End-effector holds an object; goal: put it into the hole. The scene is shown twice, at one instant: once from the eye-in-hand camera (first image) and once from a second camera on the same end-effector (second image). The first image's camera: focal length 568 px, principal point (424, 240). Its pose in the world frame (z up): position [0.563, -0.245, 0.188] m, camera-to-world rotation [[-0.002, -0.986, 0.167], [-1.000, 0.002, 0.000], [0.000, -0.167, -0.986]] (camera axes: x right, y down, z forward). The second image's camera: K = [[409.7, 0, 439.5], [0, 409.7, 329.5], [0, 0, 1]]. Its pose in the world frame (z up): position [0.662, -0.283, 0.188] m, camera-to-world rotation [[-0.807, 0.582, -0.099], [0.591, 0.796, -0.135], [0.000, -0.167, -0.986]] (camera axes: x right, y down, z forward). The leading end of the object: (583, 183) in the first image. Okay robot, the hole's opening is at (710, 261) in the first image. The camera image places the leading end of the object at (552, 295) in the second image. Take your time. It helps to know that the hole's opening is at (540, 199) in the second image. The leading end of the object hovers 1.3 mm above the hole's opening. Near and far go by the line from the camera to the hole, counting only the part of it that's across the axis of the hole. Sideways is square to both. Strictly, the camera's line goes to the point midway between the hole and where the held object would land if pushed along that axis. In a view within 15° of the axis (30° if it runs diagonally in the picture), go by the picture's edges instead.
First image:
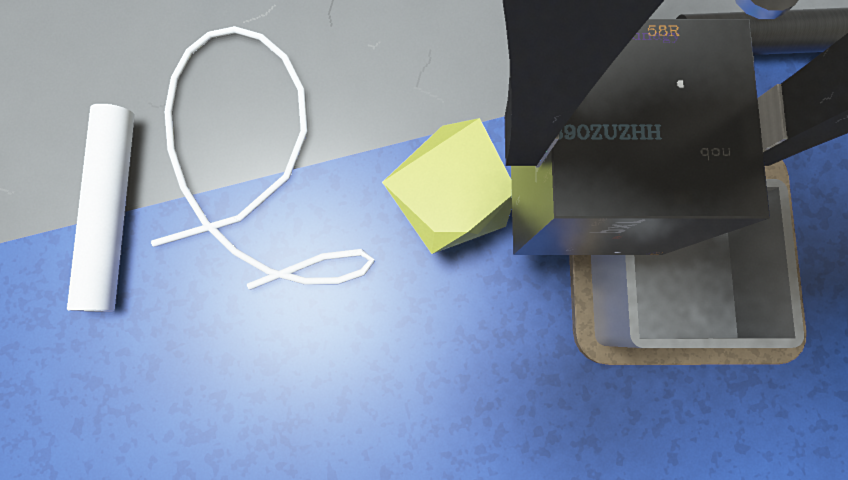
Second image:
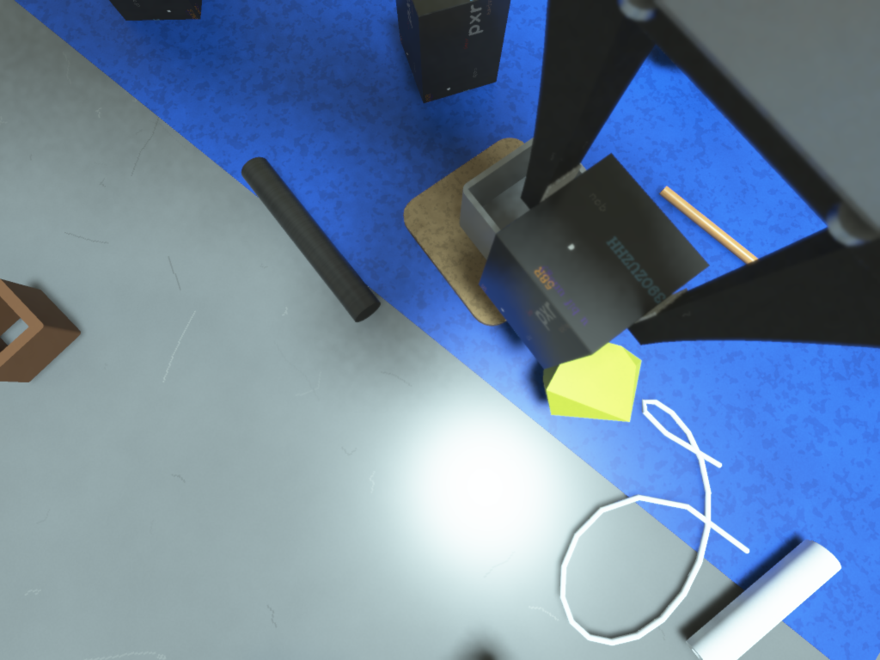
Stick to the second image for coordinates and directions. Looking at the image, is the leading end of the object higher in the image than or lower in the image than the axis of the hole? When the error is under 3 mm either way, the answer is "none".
lower

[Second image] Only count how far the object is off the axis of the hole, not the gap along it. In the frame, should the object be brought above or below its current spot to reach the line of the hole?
Above

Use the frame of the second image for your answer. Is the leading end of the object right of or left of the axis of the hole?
right

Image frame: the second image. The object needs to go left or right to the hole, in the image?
Left
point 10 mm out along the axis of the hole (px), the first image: (730, 256)
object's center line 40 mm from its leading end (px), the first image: (637, 131)
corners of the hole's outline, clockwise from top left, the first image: (629, 187), (778, 187), (795, 338), (639, 338)
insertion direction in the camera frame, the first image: [0.00, 0.17, 0.99]
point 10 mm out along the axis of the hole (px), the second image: (546, 186)
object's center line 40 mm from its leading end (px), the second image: (590, 260)
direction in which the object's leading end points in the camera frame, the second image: [0.00, 0.17, 0.99]
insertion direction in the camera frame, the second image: [0.00, 0.17, 0.99]
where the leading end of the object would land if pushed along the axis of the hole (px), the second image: (551, 296)
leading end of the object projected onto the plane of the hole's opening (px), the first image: (582, 184)

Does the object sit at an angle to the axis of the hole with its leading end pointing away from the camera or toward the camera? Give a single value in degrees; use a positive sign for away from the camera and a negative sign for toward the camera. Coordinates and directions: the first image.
0
